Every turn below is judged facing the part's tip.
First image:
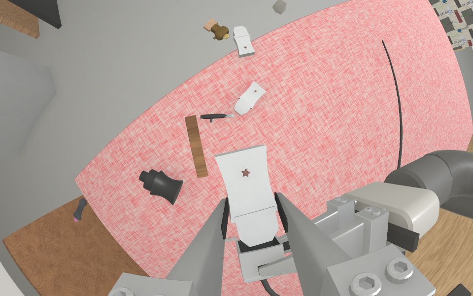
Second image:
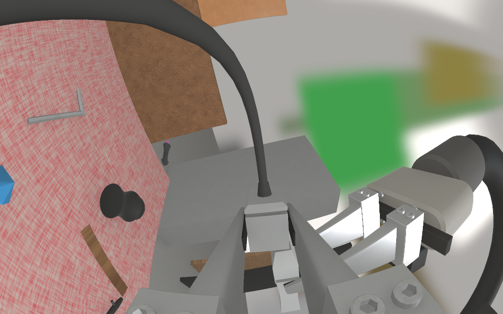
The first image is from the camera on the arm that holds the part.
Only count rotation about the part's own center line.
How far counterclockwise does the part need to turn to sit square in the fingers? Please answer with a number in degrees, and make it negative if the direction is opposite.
10
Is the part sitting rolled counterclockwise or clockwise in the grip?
Clockwise
